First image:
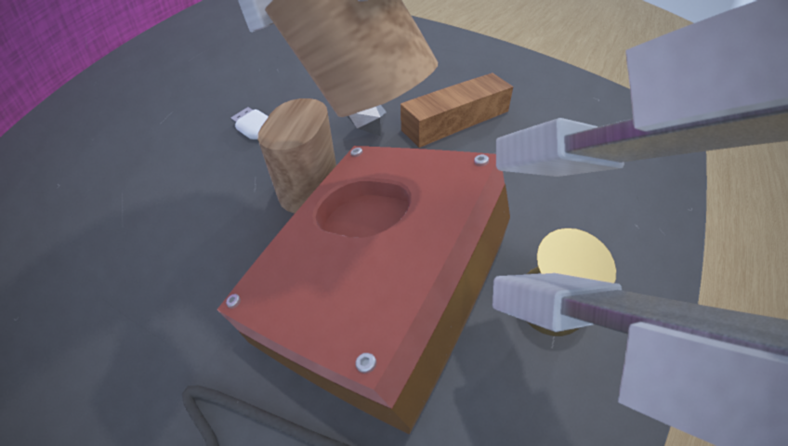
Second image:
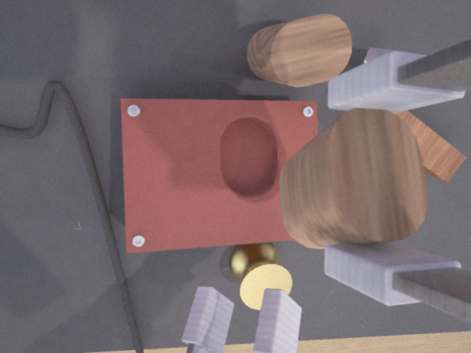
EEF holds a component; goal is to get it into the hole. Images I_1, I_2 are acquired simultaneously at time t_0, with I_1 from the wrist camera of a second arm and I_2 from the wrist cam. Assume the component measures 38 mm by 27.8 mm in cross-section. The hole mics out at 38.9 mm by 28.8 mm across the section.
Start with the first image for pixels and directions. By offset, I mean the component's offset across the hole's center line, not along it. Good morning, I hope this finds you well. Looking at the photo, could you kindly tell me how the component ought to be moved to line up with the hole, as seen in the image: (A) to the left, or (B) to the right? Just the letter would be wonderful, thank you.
A
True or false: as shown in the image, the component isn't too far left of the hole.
True
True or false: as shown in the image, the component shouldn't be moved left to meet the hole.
False
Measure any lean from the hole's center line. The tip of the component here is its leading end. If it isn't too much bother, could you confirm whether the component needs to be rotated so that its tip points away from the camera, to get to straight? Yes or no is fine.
Yes
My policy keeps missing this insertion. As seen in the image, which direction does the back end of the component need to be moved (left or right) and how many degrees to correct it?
Right, 11 degrees
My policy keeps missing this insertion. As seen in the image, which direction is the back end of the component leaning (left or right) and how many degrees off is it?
Left, 11 degrees
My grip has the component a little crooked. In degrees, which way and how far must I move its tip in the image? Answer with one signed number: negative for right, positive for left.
11°
